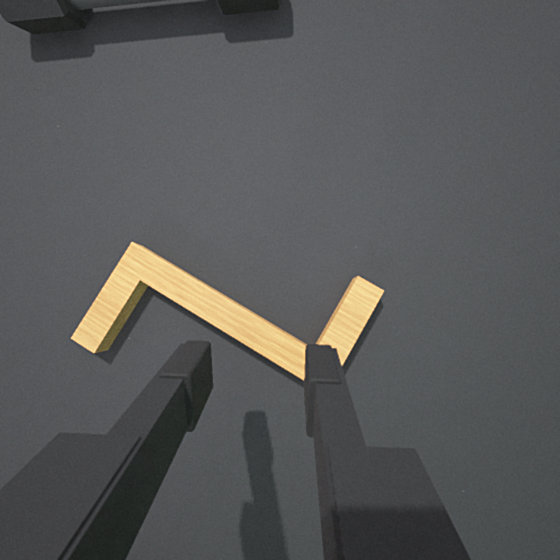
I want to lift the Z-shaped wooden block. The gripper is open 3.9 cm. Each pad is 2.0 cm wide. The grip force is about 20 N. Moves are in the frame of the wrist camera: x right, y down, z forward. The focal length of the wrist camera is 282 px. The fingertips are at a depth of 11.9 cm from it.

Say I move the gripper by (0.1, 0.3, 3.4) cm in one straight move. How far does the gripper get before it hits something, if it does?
All the way

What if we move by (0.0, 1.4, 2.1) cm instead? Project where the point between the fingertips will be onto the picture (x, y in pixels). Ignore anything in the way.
(261, 381)

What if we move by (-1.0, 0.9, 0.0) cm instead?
(234, 387)

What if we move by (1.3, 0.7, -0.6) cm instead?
(288, 387)

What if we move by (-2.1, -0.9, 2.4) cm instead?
(219, 334)

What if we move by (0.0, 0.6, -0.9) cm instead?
(256, 389)

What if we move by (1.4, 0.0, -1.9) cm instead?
(292, 383)
